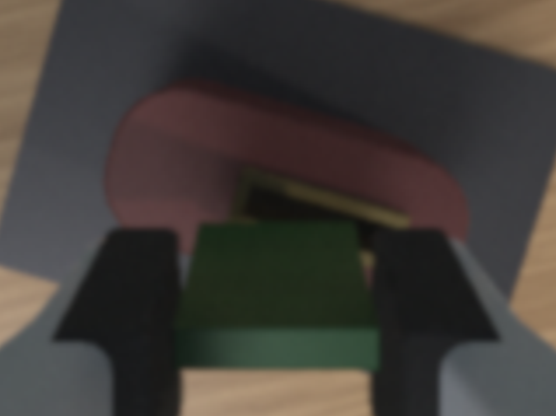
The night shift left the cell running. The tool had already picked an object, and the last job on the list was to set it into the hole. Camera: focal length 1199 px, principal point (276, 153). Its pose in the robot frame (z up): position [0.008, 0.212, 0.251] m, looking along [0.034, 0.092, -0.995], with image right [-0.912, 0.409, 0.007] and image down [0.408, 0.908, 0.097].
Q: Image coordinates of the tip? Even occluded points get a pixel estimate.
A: (276, 237)
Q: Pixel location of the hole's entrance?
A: (318, 221)
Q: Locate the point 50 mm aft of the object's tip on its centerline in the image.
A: (276, 349)
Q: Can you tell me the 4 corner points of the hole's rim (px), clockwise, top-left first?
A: (251, 183), (395, 225), (385, 258), (241, 216)
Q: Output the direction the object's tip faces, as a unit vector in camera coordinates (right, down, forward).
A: [0.00, -0.20, 0.98]
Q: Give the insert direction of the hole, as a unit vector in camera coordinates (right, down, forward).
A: [-0.01, -0.10, 1.00]
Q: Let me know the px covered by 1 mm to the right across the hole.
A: 6.0
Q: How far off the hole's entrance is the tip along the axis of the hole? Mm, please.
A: Can't tell exactly from nearly end-on: about 0 to 11 mm. A look from the side would settle it.
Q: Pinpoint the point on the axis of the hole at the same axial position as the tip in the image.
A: (320, 227)
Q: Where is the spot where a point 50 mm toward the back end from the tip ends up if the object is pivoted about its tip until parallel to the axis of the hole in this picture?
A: (279, 307)
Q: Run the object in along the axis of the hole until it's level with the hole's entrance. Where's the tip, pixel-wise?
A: (275, 230)
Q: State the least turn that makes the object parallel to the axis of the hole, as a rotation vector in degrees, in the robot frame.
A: [5, -3, 0]
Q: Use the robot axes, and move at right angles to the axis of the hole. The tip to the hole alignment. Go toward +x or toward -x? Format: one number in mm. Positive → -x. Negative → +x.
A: 7
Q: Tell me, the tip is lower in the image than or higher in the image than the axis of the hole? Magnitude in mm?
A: lower, 1 mm
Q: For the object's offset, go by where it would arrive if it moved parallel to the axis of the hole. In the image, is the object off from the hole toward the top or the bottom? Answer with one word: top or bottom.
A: bottom
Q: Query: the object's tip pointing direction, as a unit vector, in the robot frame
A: [-0.05, -0.09, -0.99]
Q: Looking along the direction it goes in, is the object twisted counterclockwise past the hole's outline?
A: Yes.
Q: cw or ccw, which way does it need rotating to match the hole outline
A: cw
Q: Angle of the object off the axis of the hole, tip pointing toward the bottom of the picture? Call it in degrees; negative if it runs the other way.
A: -6
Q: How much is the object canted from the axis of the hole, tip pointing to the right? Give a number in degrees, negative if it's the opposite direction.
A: 0
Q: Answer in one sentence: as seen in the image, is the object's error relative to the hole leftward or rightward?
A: Its error is leftward.
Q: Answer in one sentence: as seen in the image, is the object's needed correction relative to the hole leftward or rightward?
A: Its needed correction is rightward.
